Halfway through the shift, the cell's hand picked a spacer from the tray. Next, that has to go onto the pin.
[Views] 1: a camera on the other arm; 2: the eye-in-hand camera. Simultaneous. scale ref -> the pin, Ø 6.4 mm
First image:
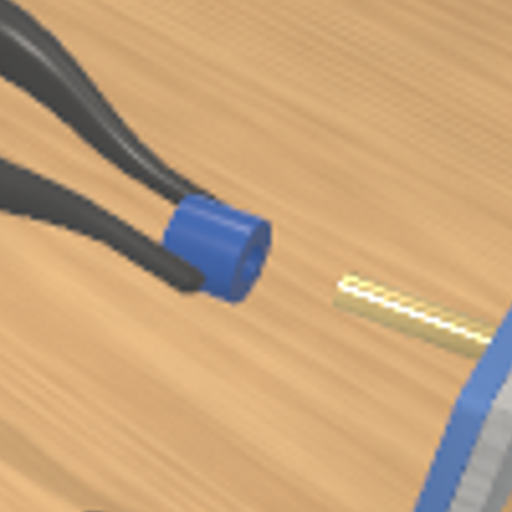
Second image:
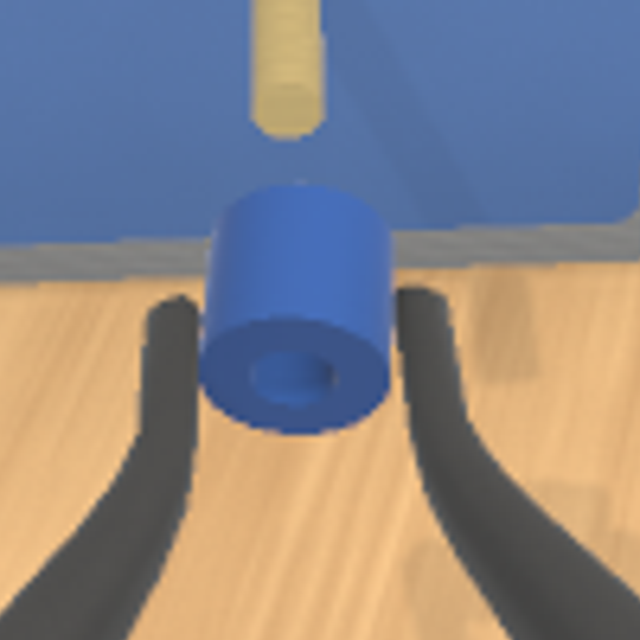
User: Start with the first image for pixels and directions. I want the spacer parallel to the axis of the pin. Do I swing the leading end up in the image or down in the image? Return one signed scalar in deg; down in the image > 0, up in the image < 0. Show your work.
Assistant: Leading end at (251, 263)
10 mm back along its center line: (199, 243)
If it were straight, that would be at (198, 243)
The difference has a component of 0.1 px down in the image
At about 5.93 px/mm, that's 0.1 / 5.93 = 0.0 mm
Its tail end leans asin(0.0 / 10) = 0° that way
Answer: 0
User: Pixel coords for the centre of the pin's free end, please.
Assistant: (340, 288)
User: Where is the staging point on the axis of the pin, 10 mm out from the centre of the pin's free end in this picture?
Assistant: (285, 267)
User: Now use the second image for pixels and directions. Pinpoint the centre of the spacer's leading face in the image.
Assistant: (302, 244)
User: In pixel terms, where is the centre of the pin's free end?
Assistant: (288, 111)
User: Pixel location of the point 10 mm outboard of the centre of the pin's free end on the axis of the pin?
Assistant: (289, 190)
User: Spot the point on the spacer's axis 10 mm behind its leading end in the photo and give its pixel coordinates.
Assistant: (296, 338)
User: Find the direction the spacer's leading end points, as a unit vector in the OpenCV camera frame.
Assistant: [0.07, -0.78, 0.62]
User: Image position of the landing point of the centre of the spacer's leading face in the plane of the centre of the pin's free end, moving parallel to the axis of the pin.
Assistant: (299, 118)
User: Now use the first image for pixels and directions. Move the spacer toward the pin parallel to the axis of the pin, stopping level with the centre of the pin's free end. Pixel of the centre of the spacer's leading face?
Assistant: (337, 295)
